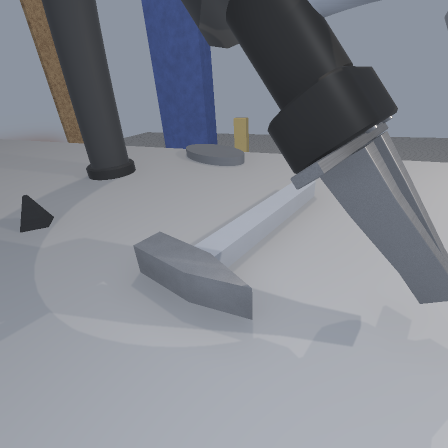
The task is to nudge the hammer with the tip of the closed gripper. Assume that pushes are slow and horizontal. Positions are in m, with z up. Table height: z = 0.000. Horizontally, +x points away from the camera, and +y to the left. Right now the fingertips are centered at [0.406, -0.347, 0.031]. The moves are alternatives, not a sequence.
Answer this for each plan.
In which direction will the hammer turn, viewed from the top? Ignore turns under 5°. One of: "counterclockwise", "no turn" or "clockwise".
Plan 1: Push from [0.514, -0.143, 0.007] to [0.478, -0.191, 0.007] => no turn
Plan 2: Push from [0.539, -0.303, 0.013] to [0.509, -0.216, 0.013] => counterclockwise
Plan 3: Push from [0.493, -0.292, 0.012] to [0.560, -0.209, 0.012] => counterclockwise
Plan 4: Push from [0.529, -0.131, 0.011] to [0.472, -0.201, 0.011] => no turn
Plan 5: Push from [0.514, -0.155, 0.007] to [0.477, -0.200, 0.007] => no turn
